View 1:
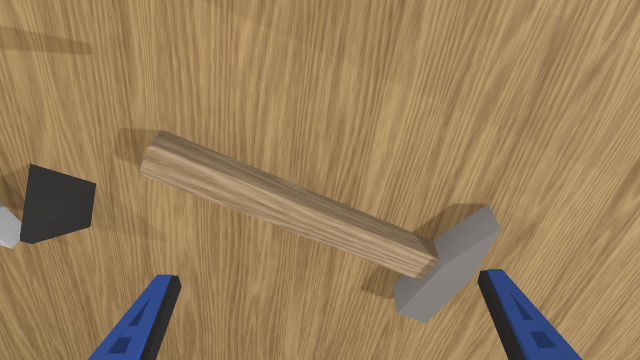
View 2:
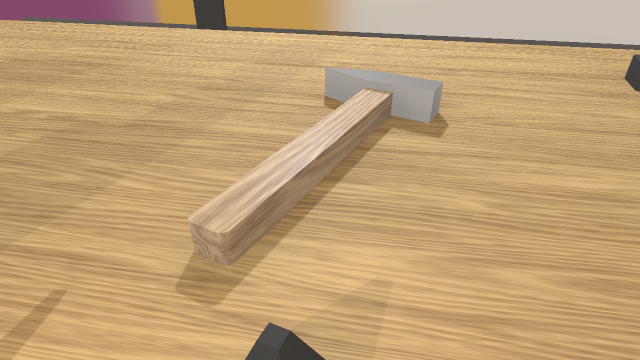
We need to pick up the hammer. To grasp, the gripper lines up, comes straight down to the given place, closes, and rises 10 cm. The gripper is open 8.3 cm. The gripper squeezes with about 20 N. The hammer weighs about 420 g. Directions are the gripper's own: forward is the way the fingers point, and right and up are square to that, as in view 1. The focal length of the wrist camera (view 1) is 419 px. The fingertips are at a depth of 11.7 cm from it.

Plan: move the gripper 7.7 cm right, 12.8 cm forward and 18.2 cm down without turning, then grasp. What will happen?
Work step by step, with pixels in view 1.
Open fingertips: (375, 314) and (483, 312)
Their height above the table: 1.0 cm
Way in: clear.
Between the pads: nothing. They close 0.5 cm to the side of it.
Answer: The fingers miss it, and close on air.

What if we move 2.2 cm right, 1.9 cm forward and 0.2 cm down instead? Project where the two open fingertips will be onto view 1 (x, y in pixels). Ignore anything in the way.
(267, 236) and (529, 232)

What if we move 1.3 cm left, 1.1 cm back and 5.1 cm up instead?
(41, 141) and (480, 132)

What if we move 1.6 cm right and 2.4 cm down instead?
(248, 332) and (515, 328)

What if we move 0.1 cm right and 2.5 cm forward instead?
(204, 222) and (457, 217)

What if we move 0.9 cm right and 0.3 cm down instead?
(213, 287) and (507, 283)
